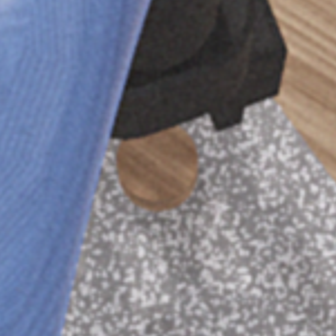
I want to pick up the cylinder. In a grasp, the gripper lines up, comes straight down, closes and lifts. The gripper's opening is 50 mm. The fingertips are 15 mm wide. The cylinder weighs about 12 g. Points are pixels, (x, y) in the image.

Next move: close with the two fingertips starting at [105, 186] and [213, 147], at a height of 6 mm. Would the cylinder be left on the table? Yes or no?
No
